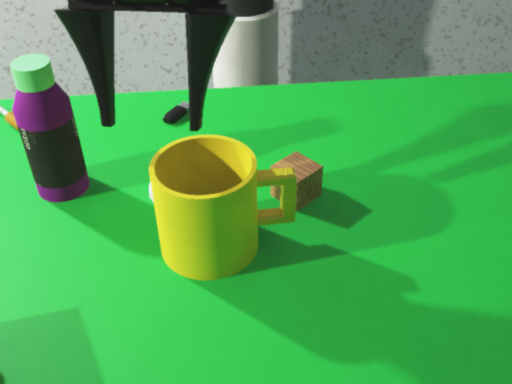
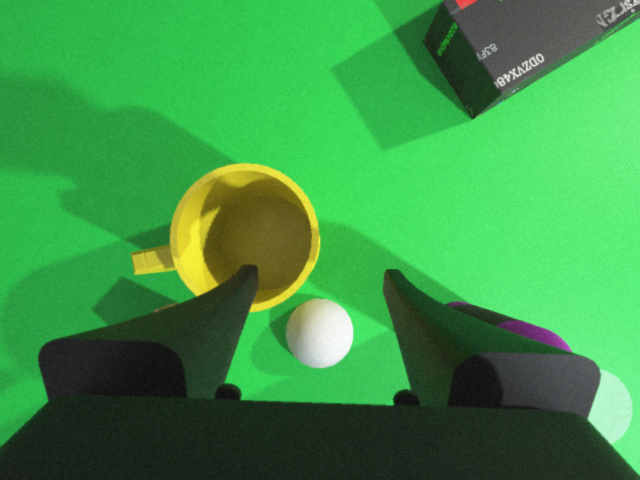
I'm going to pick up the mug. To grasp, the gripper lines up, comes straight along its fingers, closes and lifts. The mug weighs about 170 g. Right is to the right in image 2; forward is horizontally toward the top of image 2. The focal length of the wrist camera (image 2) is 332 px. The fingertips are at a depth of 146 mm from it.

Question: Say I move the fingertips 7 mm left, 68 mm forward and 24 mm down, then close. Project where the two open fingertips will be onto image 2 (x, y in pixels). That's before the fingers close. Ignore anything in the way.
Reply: [255, 143] and [360, 146]

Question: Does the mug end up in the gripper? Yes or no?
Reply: No

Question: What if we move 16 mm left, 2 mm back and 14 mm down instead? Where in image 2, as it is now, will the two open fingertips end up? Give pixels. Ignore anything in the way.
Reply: [230, 278] and [345, 282]

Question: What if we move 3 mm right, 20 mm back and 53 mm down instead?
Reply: [279, 305] and [371, 308]

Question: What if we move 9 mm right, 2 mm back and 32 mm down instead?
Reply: [286, 277] and [389, 280]

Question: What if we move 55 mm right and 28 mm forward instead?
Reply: [382, 213] and [507, 217]

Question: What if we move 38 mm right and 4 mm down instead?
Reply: [345, 276] and [467, 280]

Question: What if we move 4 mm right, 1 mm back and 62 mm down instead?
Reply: [283, 271] and [371, 274]

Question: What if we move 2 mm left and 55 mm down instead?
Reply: [271, 271] and [362, 273]

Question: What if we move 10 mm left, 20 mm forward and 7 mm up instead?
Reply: [232, 231] and [363, 235]
